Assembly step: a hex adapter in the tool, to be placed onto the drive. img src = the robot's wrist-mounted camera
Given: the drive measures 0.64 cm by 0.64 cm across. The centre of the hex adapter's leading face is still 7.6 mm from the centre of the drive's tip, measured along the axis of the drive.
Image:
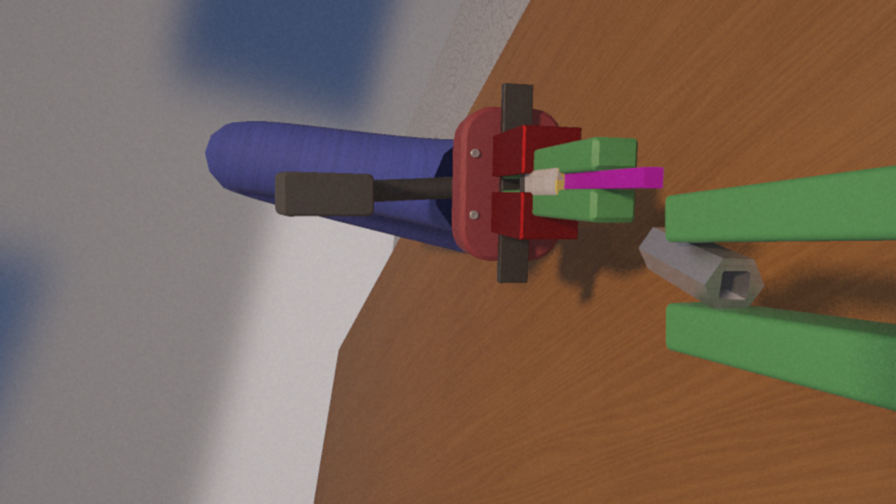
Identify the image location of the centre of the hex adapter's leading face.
(661, 248)

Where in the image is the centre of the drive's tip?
(653, 177)

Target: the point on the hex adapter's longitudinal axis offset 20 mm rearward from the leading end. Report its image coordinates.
(696, 265)

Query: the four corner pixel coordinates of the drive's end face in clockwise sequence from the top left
(644, 166), (663, 167), (662, 188), (643, 187)

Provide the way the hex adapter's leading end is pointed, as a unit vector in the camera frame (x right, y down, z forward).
[-0.08, -0.22, 0.97]

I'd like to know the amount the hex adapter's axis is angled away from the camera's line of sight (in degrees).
28

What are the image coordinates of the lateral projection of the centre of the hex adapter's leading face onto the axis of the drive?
(668, 176)

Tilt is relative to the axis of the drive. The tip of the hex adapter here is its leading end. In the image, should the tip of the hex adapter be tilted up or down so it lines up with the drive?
down

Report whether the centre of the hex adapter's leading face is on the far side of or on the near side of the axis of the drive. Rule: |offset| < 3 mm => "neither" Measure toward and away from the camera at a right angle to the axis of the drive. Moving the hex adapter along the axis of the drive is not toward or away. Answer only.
neither

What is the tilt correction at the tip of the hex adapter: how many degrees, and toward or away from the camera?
7° toward the camera

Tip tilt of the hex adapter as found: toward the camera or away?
As found, the tip is tilted 7° away from the camera.

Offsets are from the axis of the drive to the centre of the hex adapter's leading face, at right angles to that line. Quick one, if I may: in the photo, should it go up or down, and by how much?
Up, 20.8 mm

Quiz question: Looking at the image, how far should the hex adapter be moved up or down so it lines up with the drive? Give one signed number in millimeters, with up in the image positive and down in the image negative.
+20.8 mm
